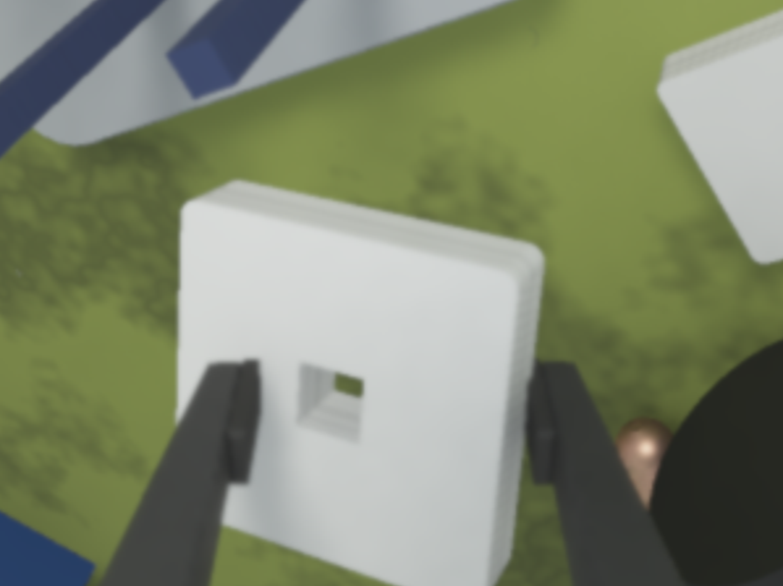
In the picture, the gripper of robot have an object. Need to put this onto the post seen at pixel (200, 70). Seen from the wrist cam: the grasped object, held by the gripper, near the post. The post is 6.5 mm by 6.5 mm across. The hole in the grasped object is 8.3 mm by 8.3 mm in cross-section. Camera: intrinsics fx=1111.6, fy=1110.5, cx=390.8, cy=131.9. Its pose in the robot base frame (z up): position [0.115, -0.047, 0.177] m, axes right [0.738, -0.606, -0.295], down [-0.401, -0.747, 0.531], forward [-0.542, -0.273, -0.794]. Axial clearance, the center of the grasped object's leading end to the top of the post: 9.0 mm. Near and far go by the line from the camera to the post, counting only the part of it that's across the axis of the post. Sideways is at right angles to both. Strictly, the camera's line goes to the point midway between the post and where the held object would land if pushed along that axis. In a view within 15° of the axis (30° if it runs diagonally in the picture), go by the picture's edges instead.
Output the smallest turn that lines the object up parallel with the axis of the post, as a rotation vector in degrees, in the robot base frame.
[19, -6, 0]
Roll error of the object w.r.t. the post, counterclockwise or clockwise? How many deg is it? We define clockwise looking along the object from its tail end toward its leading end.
Clockwise, 25 deg
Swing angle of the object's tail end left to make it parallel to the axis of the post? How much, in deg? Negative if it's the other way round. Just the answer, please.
-16
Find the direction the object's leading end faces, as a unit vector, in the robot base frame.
[-0.09, -0.33, -0.94]
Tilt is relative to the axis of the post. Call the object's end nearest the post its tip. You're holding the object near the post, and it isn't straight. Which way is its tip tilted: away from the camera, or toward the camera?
away
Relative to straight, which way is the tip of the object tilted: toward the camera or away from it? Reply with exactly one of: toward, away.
away
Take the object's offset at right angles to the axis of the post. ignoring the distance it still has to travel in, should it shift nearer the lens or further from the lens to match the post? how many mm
nearer the lens, 18.9 mm
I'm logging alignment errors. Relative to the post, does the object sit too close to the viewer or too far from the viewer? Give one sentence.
It sits too far from the viewer.
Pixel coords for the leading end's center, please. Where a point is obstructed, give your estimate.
(365, 368)
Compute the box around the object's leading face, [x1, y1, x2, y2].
[217, 177, 546, 567]
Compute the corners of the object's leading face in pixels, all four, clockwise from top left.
(226, 177), (546, 246), (509, 567), (217, 469)
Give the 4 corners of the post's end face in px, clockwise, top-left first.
(164, 54), (207, 38), (236, 85), (193, 100)
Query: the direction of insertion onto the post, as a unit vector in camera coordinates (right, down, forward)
[0.30, -0.53, 0.79]
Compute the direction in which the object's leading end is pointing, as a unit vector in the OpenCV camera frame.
[0.41, -0.21, 0.89]
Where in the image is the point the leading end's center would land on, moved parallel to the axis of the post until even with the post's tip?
(387, 319)
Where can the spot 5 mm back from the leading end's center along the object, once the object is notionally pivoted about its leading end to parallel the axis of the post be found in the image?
(352, 398)
